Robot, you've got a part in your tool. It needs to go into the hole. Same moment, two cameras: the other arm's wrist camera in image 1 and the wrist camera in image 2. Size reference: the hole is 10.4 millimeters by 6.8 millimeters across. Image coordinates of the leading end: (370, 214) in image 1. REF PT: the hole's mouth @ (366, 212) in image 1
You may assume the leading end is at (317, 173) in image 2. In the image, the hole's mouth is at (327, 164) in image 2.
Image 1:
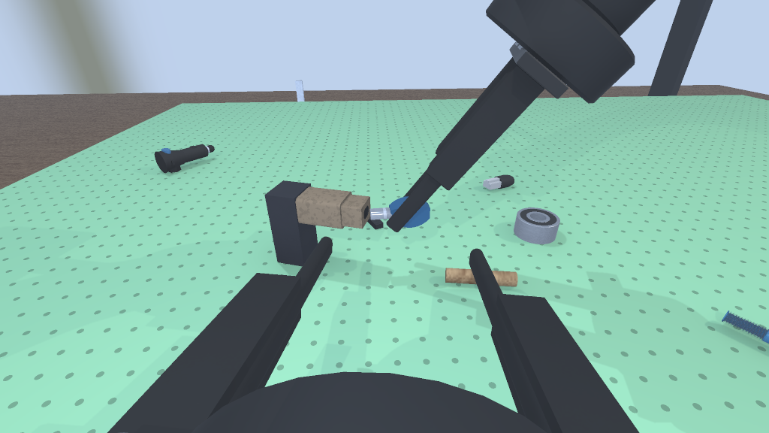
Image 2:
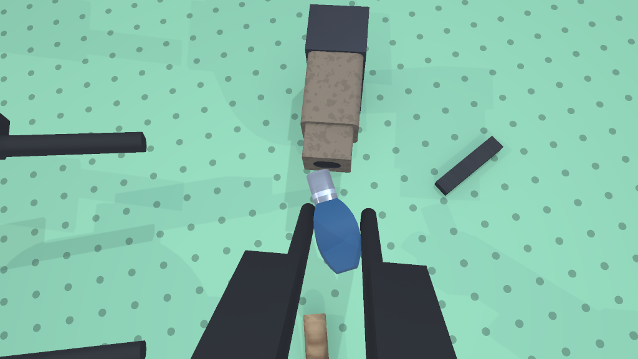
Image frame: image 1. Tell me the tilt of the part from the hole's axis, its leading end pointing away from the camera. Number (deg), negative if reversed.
-18.5

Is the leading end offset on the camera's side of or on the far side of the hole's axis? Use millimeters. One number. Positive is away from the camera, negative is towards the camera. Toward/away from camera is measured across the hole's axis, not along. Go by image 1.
-3.5

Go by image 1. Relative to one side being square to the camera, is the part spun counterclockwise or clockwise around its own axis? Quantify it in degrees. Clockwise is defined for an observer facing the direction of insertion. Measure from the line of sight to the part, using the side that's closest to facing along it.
Hard to tell from this view: probably between 15.0° counterclockwise and 48.0° counterclockwise. A closer look or another angle would help.

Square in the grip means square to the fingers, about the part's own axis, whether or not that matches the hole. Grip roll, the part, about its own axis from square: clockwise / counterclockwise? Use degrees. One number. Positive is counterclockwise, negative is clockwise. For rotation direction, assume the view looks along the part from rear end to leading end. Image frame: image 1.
0.2

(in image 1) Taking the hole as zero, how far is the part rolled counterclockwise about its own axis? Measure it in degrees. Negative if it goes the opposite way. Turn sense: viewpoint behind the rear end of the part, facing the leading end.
-1.1

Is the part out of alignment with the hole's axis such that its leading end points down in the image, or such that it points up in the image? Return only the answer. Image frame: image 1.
down

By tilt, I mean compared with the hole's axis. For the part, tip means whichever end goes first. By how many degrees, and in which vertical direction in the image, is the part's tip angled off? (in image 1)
10.8° down

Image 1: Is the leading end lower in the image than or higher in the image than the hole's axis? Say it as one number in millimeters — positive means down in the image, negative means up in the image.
0.9
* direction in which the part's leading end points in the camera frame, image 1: [-0.99, 0.06, -0.08]
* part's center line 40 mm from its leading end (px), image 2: (347, 269)
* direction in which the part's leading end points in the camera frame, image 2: [-0.28, -0.91, 0.31]
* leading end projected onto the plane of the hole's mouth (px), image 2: (318, 163)
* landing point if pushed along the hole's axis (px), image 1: (364, 213)

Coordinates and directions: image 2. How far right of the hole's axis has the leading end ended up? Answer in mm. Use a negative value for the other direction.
-3.5

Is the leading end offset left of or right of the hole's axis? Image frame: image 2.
left
